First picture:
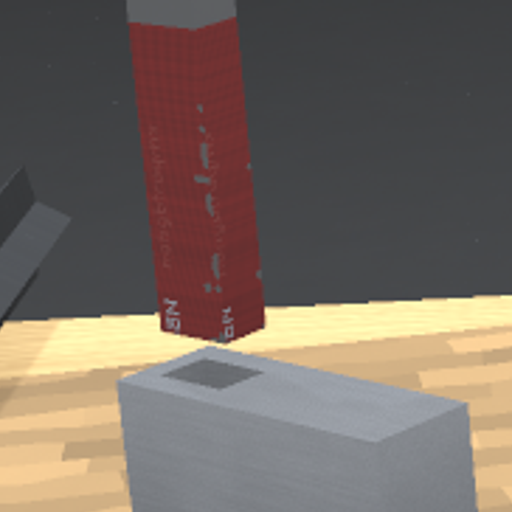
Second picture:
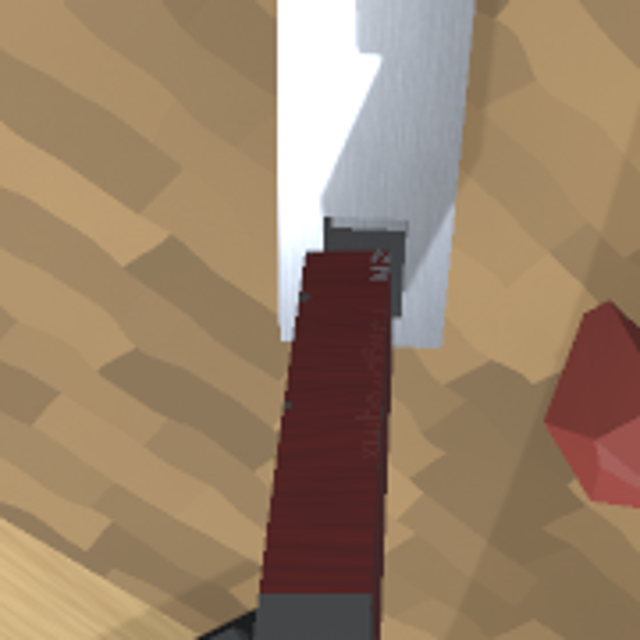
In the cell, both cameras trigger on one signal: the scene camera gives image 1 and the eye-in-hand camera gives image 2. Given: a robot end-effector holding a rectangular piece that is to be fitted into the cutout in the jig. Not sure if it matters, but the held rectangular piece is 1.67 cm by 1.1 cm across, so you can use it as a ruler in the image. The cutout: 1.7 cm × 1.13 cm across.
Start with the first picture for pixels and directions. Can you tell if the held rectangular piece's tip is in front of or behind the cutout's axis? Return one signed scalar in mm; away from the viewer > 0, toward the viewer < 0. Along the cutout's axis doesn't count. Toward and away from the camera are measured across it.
0.7
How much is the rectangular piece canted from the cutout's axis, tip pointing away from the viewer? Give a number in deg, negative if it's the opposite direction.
1
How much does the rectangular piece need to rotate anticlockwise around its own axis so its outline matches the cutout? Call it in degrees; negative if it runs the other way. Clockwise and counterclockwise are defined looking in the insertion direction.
-4
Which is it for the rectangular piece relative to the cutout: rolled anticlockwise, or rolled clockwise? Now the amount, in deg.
Anticlockwise, 4°
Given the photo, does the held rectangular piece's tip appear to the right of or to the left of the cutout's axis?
Right
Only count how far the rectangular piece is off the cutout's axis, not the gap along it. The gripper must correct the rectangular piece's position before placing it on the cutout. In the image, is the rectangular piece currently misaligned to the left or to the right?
To the right
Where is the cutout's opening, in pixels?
(212, 373)
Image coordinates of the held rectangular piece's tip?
(213, 329)
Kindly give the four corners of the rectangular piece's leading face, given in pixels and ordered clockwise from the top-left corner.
(161, 331), (201, 315), (266, 327), (226, 344)
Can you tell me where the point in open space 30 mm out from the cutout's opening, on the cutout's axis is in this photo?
(194, 220)
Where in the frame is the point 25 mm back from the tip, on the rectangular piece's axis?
(200, 201)
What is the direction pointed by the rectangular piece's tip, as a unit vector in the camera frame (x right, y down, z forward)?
[0.07, 0.96, 0.27]
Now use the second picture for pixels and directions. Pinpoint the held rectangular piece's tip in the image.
(350, 301)
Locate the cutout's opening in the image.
(363, 268)
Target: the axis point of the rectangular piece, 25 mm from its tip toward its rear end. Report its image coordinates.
(339, 422)
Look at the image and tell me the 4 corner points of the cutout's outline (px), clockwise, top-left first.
(323, 216), (407, 220), (400, 318), (322, 314)
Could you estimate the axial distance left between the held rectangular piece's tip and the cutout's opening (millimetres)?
8.4 mm
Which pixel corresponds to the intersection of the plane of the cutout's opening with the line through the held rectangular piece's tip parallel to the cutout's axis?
(353, 266)
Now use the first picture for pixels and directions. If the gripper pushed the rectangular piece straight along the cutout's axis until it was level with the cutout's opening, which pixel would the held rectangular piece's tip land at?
(218, 371)
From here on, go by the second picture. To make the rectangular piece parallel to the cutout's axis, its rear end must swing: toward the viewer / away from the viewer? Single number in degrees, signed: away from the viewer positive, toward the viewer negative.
1
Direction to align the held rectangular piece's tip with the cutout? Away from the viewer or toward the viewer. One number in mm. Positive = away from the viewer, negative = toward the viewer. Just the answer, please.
0.2
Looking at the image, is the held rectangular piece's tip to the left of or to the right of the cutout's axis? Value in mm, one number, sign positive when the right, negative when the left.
-1.4
